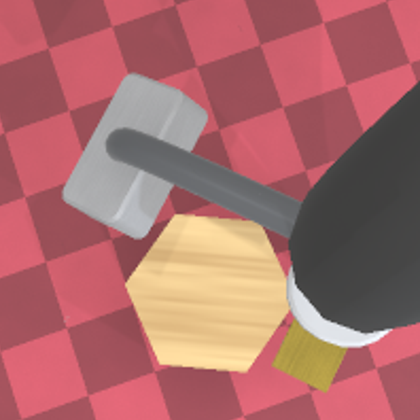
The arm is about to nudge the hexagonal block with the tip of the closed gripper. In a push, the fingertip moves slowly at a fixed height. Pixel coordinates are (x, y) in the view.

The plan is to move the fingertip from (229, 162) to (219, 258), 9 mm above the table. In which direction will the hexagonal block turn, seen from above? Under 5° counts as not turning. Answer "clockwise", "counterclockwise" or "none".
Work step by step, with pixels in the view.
In the view, it goes mostly down.
The center of mass is at (212, 293).
The push's line passes through the center of mass.
Pushing down, through the center of mass, slides it with almost no turn.
Answer: none
